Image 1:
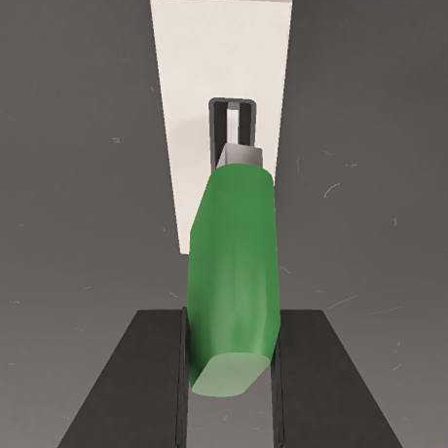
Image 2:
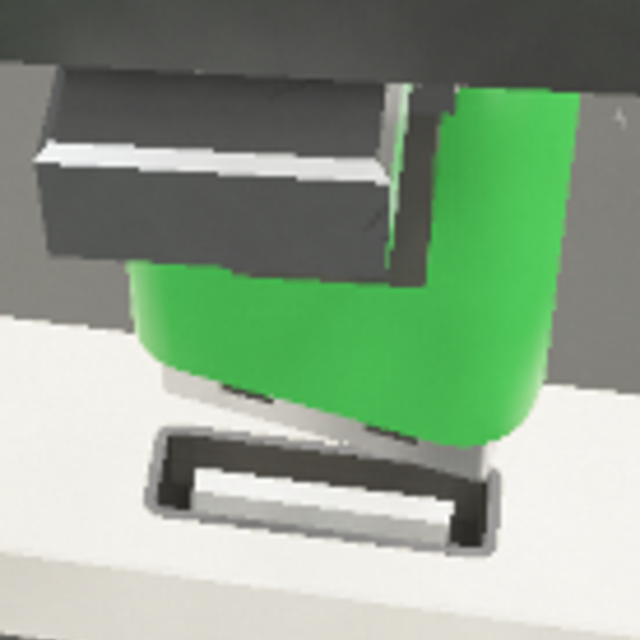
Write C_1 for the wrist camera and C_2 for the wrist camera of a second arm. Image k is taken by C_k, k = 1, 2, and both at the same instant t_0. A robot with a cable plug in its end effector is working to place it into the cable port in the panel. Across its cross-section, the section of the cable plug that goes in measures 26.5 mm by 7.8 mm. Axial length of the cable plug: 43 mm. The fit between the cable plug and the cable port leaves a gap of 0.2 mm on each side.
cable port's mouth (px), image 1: (232, 147)
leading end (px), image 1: (228, 183)
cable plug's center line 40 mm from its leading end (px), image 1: (228, 358)
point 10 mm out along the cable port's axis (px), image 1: (228, 179)
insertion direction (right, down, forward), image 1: [0.08, -0.81, 0.58]
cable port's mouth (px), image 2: (323, 489)
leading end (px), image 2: (335, 400)
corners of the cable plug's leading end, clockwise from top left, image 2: (196, 321), (513, 408), (482, 484), (160, 393)
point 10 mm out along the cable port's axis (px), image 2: (334, 409)
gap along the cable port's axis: 11 mm
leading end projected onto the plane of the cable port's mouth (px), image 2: (323, 490)
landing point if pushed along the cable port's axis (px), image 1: (232, 147)

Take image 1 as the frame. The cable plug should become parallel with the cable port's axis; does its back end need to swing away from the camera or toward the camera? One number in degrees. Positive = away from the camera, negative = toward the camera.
-4.1

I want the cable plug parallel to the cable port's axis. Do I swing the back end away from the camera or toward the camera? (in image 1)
toward

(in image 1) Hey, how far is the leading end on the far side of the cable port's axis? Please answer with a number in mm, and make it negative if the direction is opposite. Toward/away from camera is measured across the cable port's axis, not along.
0

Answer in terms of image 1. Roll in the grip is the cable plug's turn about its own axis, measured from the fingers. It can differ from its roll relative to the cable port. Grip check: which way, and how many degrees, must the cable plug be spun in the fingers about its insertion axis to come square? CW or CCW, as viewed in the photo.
CCW 14.0°

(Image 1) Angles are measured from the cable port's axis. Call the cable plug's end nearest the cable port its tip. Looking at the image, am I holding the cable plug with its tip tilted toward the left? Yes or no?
Yes

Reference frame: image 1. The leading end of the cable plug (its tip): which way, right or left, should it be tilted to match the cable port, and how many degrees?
Right, 4.8°

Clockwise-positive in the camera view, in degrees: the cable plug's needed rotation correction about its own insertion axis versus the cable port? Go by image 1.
-14.0°

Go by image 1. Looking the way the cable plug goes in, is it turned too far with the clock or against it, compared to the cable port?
With it

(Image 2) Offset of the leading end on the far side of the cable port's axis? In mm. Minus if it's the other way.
0

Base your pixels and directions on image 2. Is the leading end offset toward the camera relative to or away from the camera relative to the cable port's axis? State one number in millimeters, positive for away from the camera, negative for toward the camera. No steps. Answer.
0

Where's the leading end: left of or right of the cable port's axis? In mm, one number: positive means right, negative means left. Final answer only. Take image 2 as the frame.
0

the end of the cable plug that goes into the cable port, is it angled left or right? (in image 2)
right

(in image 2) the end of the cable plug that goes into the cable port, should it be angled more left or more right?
left
